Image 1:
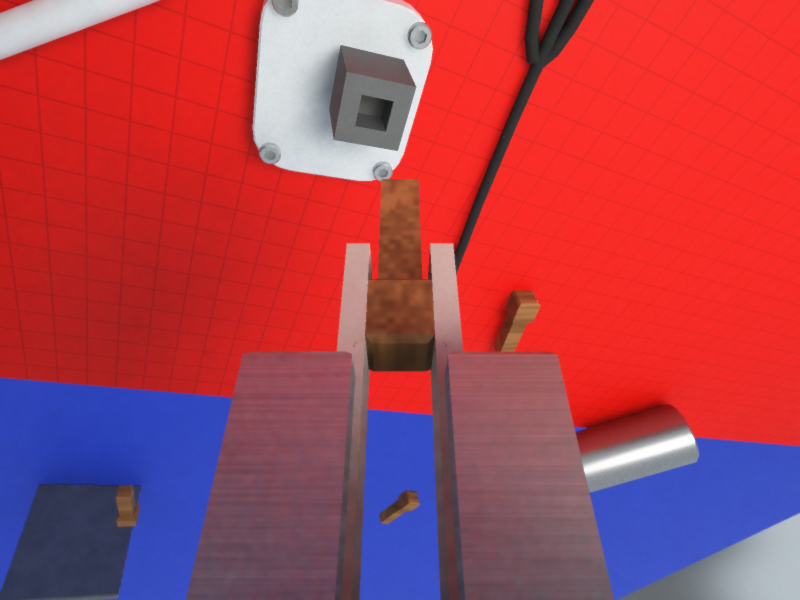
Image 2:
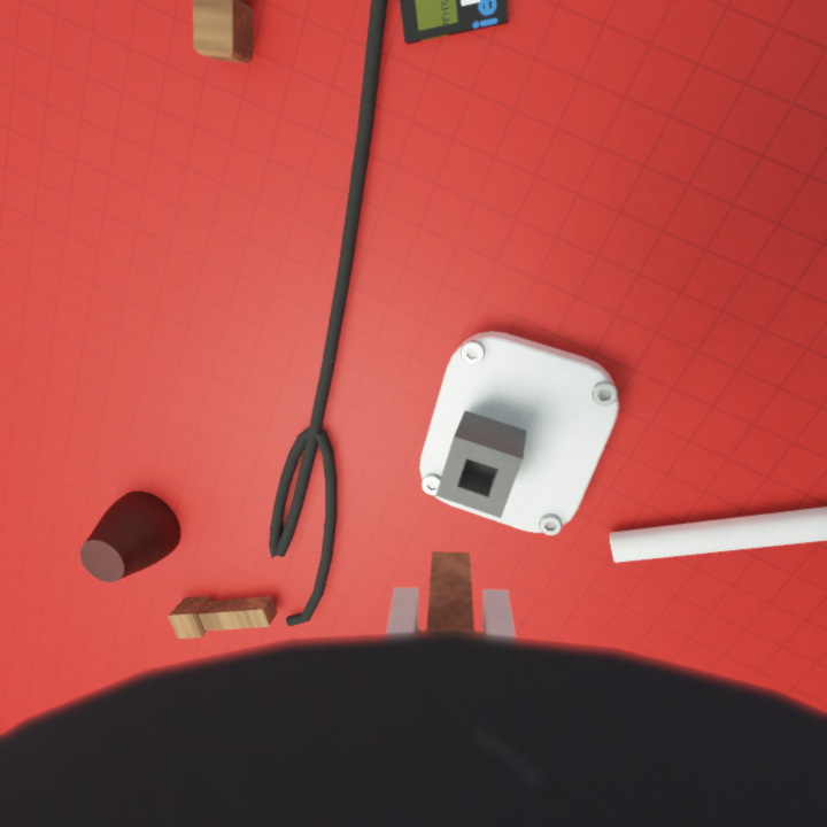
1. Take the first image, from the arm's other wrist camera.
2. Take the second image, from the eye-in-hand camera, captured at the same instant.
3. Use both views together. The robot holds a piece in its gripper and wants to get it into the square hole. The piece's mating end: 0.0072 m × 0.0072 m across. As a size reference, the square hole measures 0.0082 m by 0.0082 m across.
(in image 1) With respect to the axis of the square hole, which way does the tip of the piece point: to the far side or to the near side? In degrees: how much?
near side, 4°
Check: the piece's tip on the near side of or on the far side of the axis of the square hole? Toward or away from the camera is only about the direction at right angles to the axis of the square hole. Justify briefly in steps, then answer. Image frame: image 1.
Image 1: tip at (400, 192), square hole at (374, 114)
Image 2: tip at (450, 568), square hole at (477, 478)
Let g be the gap along the axis, d the offset away from image 1's camera, and s the offset to the right in image 1
s ≈ 0.6 mm
In image 1 it looks 15.4 mm out along the axis: 0.43 g + 0.9 d - 0.01 s = 15.4
In image 2 it looks 17.9 mm out along the axis: 0.46 g - 0.79 d + 0.4 s = 17.9
Solving: g = 37.2 mm, d = -0.7 mm
So: near side
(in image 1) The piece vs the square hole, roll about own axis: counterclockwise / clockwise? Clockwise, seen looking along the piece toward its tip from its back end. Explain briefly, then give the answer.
Across its tip, its midline runs from (381, 192) to (418, 192)
Matched to the square hole, that would run from (382, 188) to (417, 196)
So it's rolled about 16° counterclockwise
So: counterclockwise
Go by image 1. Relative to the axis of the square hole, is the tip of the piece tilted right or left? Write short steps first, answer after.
Tip at (400, 192)
30 mm back along its center line: (400, 312)
If it were straight, that would be at (431, 297)
The difference has a component of 34.6 px left
At about 6.23 px/mm, that's 34.6 / 6.23 = 5.6 mm
Its back end leans asin(5.6 / 30) = 11° that way, so its tip points right
So: right
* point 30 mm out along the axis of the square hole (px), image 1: (392, 177)
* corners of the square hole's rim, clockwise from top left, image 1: (361, 95), (393, 101), (385, 131), (355, 126)
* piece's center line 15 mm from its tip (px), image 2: (450, 612)
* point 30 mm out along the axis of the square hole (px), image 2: (458, 544)
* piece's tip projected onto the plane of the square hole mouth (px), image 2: (475, 480)
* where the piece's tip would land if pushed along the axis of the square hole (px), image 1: (375, 111)
